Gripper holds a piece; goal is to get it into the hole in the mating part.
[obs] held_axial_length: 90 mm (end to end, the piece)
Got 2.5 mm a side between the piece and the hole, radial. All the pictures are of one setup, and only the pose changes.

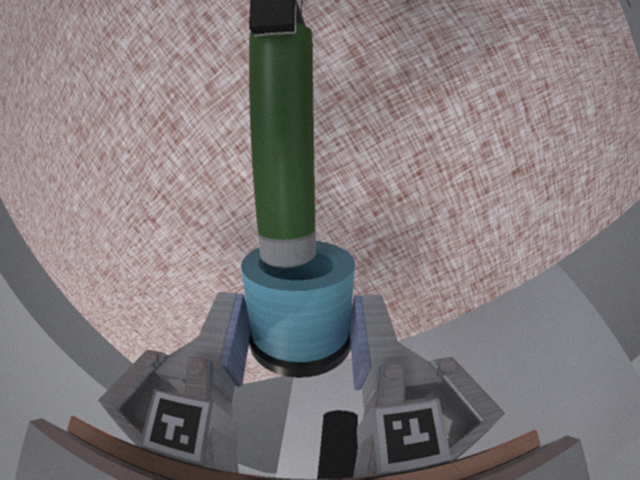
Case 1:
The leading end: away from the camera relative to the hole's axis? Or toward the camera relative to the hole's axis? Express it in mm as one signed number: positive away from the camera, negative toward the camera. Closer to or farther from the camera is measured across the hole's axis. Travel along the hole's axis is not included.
-0.4
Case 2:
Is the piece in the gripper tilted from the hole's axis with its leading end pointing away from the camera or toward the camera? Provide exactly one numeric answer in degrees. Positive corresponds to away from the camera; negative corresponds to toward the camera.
1
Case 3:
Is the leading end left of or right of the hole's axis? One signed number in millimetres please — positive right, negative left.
-3.0
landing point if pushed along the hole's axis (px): (288, 261)
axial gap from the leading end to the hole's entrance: 1.8 mm

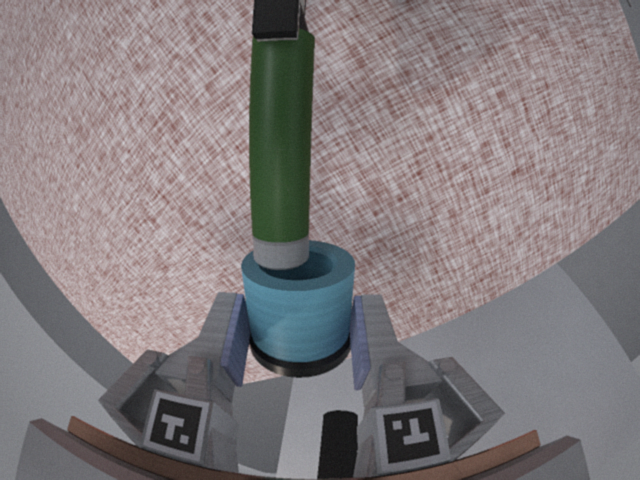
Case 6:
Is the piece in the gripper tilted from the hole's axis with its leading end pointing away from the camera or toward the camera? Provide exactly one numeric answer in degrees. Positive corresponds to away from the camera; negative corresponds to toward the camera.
1
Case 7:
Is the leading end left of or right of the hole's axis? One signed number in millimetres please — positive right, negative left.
-5.2
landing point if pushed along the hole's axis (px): (281, 260)
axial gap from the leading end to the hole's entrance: 0.7 mm

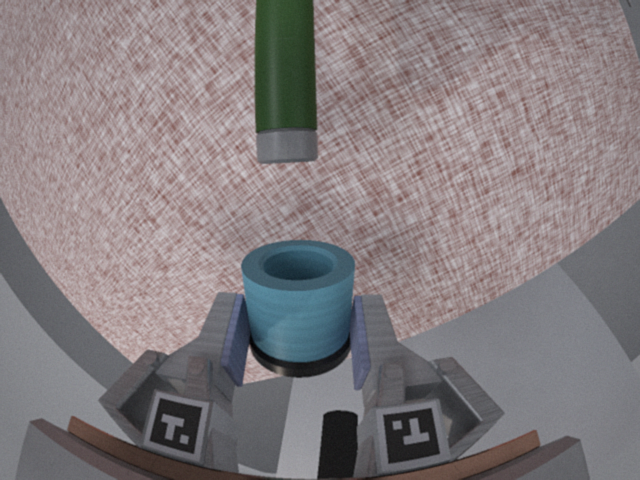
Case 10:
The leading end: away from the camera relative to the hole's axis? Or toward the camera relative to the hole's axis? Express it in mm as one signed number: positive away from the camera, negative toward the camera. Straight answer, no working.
0.4
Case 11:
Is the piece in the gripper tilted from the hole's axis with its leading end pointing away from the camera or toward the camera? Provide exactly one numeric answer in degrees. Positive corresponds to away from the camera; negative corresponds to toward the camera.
-4
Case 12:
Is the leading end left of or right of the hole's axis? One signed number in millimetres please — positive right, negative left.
-2.5
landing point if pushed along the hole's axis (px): (290, 260)
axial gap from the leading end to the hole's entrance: 30.0 mm

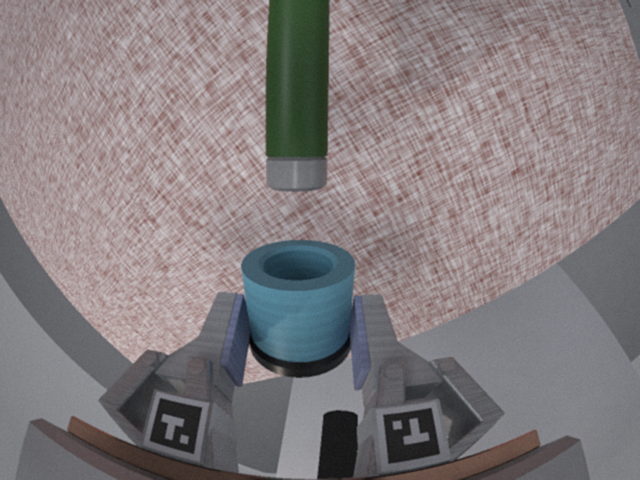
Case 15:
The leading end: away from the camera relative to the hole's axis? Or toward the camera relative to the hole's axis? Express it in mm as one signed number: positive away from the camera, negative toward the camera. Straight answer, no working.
0.0
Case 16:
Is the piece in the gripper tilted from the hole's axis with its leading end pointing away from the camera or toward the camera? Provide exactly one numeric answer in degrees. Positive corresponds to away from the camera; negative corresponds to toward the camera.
0
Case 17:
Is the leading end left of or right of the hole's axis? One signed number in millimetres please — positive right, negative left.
0.0
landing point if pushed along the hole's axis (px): (298, 260)
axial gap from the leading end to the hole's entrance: 23.1 mm

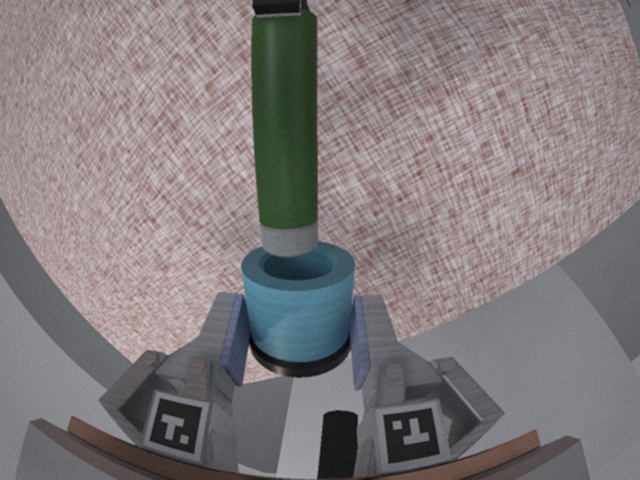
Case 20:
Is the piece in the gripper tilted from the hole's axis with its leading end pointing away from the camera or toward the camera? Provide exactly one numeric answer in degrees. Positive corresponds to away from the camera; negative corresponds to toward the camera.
4
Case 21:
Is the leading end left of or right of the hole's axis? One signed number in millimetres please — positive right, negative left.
-2.3
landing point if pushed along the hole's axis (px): (290, 260)
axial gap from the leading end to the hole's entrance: 5.2 mm

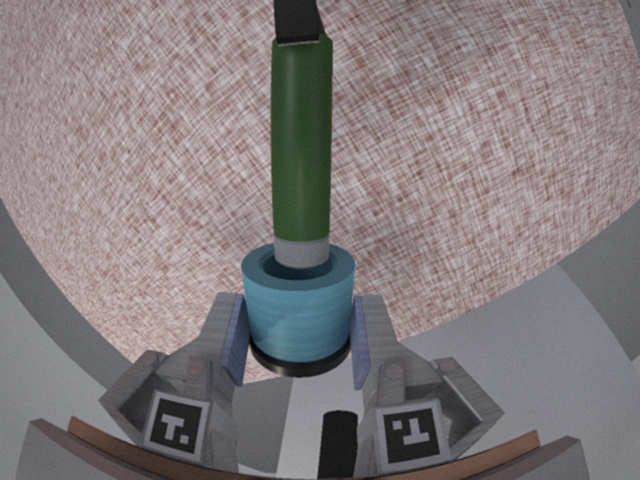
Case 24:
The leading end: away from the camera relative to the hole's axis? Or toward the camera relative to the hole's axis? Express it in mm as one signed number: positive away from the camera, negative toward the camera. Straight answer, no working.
1.5
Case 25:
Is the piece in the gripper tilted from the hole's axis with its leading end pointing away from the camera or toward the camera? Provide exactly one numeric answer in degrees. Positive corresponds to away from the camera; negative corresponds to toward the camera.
0
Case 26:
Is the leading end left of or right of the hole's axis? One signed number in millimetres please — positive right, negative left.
1.3
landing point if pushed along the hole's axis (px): (302, 258)
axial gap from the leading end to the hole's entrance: 0.2 mm

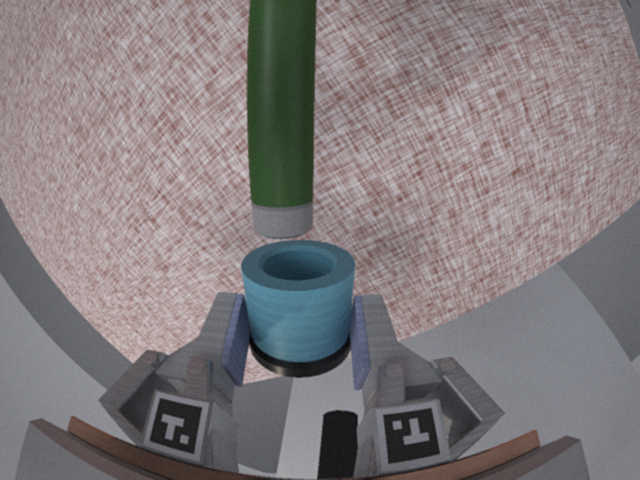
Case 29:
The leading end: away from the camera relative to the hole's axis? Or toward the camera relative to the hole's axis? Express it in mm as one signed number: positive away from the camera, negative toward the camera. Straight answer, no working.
-2.7
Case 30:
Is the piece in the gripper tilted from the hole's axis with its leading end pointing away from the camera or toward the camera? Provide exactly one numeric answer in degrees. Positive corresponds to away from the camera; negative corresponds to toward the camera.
4
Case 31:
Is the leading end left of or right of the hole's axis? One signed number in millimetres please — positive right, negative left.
-4.1
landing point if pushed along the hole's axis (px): (284, 264)
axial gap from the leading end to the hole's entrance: 11.8 mm

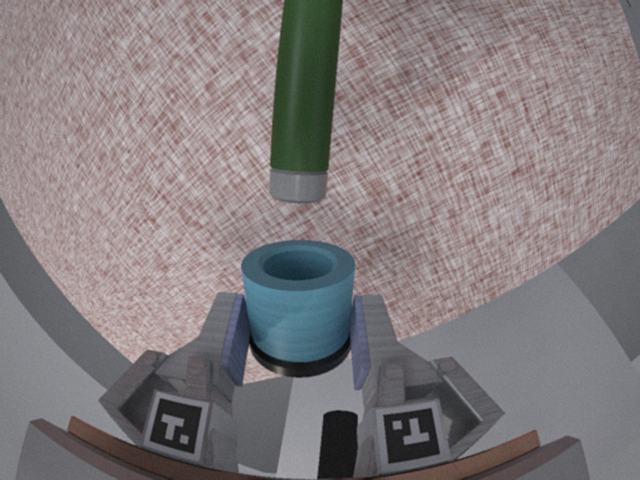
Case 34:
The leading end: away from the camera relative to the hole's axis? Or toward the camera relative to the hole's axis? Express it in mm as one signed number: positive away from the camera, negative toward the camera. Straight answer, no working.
3.6
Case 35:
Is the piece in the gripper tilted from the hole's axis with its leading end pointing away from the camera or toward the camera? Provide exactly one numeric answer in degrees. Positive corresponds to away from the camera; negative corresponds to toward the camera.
2
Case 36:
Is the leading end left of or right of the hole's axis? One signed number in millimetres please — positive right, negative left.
0.2
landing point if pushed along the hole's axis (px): (298, 255)
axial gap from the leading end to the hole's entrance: 19.3 mm
